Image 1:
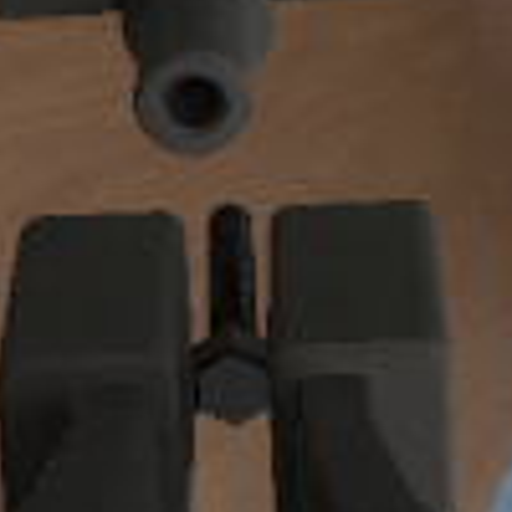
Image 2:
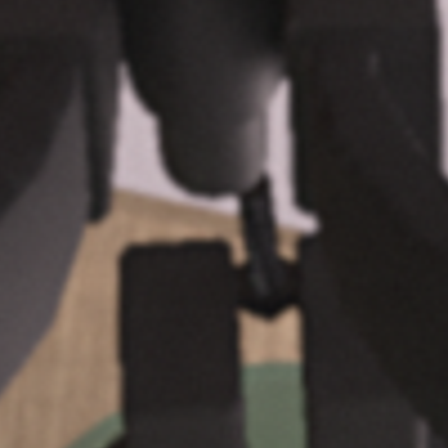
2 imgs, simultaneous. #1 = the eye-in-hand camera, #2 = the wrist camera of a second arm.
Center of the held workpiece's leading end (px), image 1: (230, 222)
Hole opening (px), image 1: (192, 105)
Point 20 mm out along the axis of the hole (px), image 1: (182, 267)
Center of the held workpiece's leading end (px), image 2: (253, 182)
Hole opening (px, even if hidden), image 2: (213, 150)
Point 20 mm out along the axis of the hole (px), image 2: (225, 281)
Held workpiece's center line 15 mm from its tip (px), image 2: (265, 275)
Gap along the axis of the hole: 10.3 mm
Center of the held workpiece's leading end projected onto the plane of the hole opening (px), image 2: (248, 111)
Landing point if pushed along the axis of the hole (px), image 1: (233, 142)
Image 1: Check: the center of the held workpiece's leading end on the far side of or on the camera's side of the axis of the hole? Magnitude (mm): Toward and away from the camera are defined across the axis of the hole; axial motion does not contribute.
Far side, 2.6 mm
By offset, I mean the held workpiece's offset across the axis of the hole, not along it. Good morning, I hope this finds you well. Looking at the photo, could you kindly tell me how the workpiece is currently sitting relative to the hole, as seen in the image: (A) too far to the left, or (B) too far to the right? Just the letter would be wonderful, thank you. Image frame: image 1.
B
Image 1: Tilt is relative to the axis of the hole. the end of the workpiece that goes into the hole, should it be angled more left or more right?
right
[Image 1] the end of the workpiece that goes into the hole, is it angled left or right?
left
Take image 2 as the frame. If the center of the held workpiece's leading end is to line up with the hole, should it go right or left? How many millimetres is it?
Left, 2.7 mm
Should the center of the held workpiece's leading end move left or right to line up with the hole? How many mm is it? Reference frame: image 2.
Left, 2.7 mm
